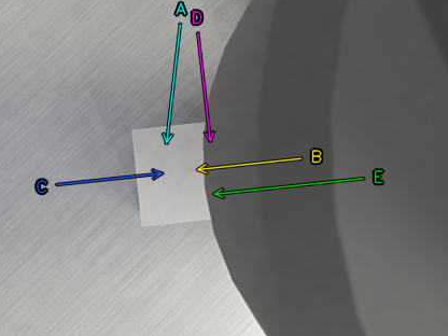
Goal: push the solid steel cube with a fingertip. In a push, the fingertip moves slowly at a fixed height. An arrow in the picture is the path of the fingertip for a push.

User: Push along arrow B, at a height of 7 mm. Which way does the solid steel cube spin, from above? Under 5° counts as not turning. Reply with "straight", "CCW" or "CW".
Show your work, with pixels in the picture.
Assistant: The push goes from (301, 158) to (197, 169).
In the picture, it goes mostly left.
The center of mass is at (182, 171).
The push's line passes through the center of mass.
Pushing left, through the center of mass, slides it with almost no turn.
Answer: straight
